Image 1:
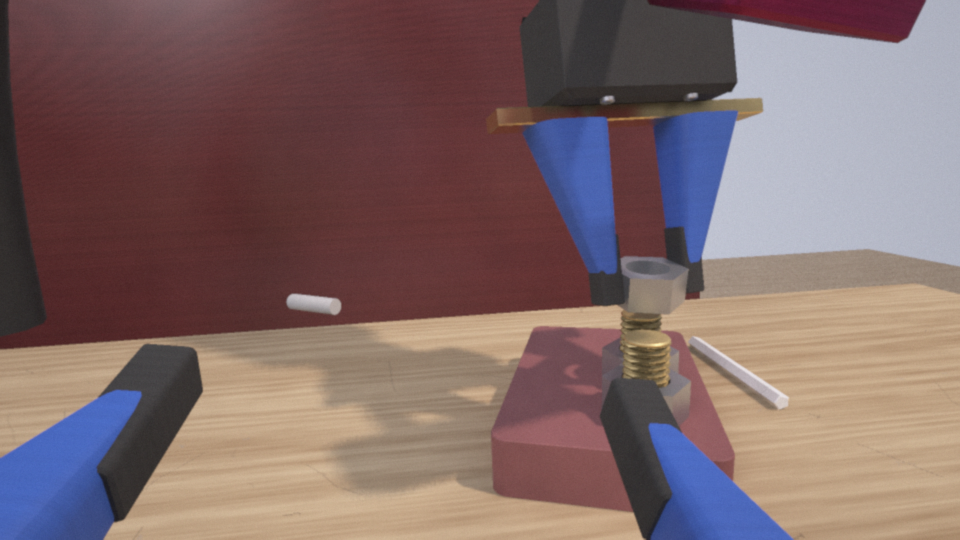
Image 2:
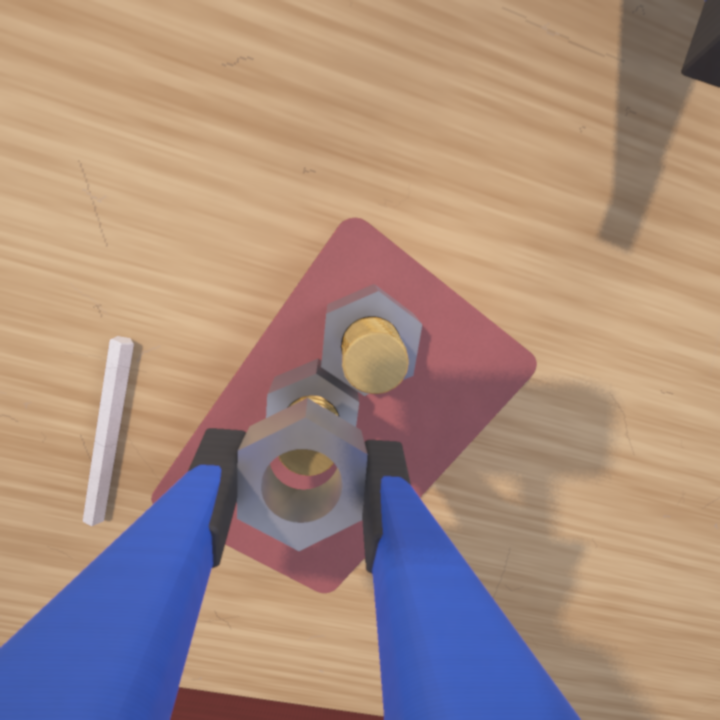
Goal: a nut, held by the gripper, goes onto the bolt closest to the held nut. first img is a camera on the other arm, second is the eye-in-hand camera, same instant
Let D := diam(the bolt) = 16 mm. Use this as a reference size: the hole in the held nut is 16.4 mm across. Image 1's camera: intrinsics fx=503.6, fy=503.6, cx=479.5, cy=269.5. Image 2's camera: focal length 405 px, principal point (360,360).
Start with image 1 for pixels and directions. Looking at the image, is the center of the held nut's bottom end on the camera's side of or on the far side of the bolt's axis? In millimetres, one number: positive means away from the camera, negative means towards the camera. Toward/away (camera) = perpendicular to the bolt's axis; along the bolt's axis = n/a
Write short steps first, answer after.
Image 1: leading end at (644,300), bolt at (641,312)
Image 2: leading end at (304,457), bolt at (307,450)
Let g be the gap along the axis, d the offset away from image 1's camera, and s the offset to the right in image 1
s ≈ 1.1 mm
In image 1 it looks 4.9 mm out along the axis: 0.96 g + 0.29 d = 4.9
In image 2 it looks 1.7 mm out along the axis: 0.52 g + 0.72 d - 0.46 s = 1.7
Solving: g = 5.3 mm, d = -0.8 mm
So: -0.8
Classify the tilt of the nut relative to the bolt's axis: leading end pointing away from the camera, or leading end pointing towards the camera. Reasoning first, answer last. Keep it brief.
Leading end at (644,300)
10 mm back along its center line: (646,276)
If it were straight, that would be at (645,275)
The difference has a component of 0.7 px towards the camera
At about 0.58 px/mm, that's 0.7 / 0.58 = 1.2 mm
Its rear end leans asin(1.2 / 10) = 7° that way, so its leading end points away from the camera
So: away
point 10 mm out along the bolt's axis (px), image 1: (641,288)
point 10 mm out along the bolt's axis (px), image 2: (304,474)
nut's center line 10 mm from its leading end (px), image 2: (302,478)
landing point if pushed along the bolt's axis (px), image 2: (306,445)
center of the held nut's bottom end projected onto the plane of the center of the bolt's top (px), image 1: (644,313)
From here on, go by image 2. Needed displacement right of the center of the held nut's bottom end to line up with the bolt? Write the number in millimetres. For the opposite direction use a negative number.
+0.5
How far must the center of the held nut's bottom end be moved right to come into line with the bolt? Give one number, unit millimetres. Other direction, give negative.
+0.5
